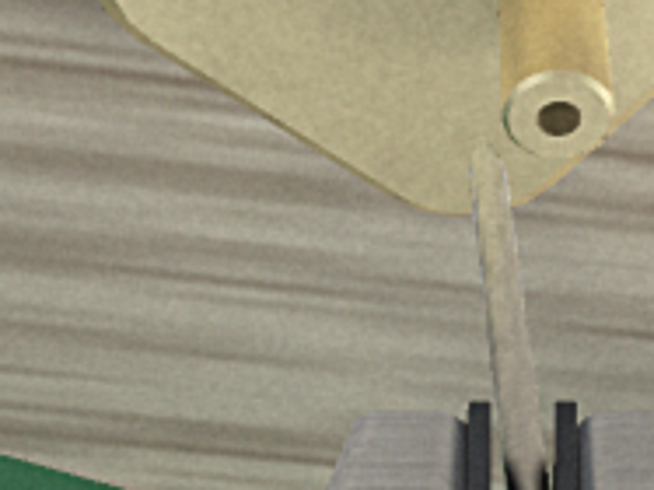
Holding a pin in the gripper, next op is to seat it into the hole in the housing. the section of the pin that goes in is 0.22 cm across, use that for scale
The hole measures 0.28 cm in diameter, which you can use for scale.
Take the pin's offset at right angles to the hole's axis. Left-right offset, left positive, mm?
5 mm
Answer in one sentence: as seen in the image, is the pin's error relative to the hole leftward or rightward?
Its error is leftward.
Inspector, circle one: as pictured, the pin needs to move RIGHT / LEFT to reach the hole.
Right
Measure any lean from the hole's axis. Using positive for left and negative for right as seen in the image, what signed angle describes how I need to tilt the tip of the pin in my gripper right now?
-4°
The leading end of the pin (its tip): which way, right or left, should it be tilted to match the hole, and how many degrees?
Right, 4°
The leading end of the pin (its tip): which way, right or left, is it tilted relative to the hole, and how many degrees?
Left, 4°
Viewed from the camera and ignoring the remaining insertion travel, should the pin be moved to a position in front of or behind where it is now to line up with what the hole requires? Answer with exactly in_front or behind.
behind
